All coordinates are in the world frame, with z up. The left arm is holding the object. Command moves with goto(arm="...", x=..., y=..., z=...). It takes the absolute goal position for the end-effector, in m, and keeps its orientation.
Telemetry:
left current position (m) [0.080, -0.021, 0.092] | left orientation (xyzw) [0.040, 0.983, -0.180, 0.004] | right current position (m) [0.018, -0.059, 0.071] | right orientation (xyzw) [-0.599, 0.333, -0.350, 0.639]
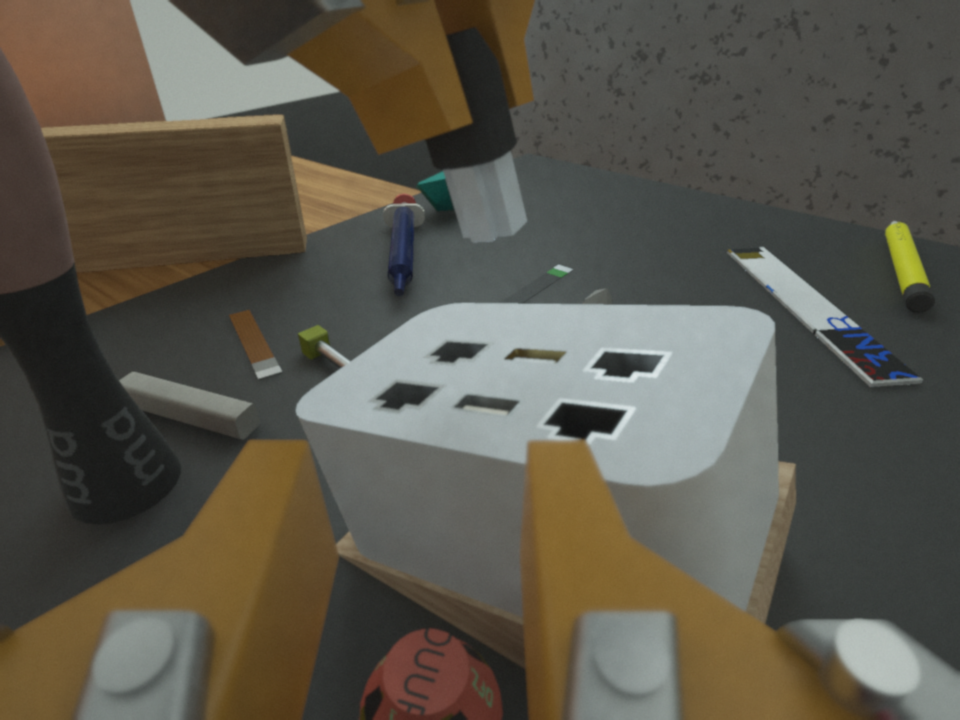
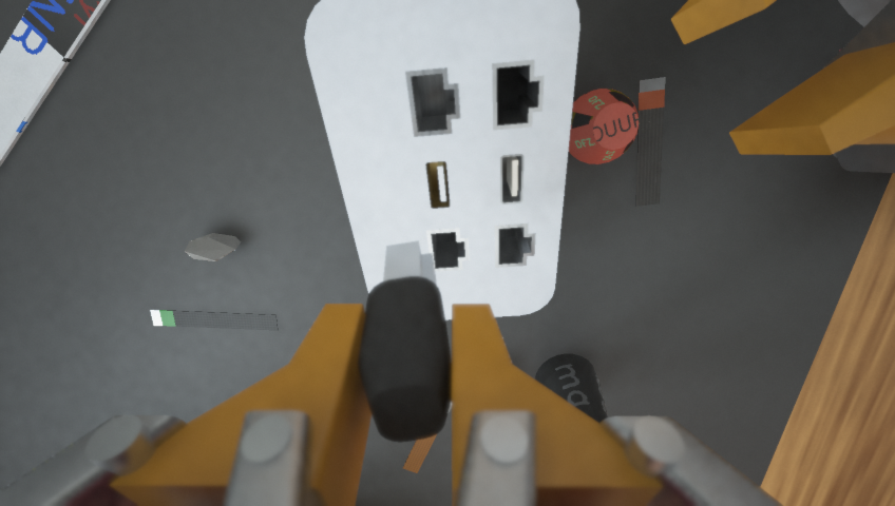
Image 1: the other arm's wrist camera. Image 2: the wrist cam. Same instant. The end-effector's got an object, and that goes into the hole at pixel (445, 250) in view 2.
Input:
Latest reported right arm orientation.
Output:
[-0.599, 0.333, -0.350, 0.639]

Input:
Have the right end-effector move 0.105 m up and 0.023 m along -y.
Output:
goto(arm="right", x=0.018, y=-0.082, z=0.176)
